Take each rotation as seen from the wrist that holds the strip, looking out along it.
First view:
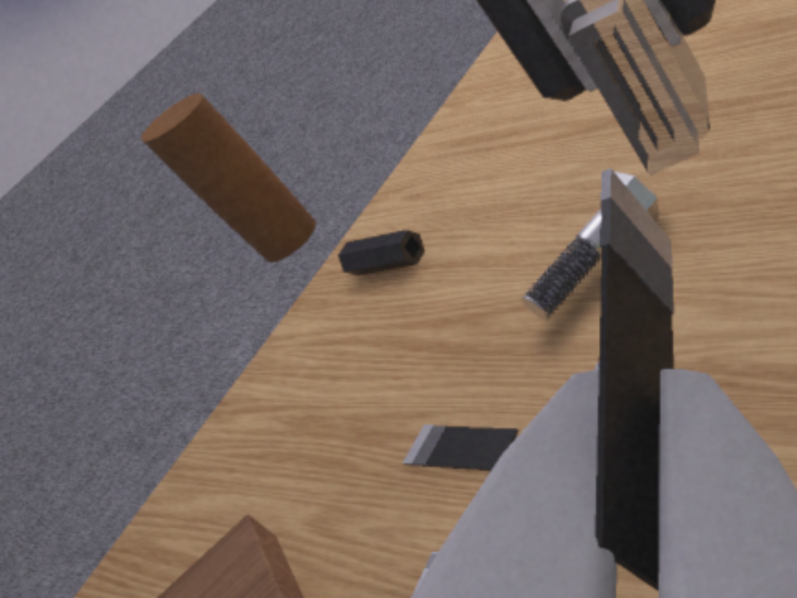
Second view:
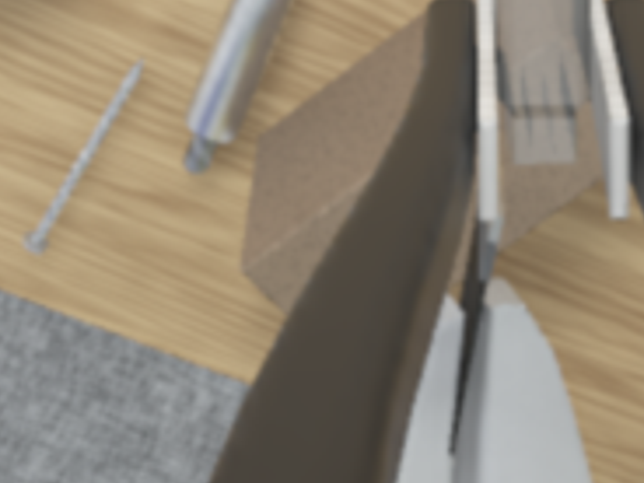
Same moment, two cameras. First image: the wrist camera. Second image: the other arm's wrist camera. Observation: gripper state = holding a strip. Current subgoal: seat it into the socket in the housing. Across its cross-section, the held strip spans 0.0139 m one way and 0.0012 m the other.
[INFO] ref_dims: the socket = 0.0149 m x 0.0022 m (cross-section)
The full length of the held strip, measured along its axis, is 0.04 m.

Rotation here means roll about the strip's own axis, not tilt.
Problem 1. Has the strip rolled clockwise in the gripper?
no

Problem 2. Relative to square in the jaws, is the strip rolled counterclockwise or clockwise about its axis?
counterclockwise
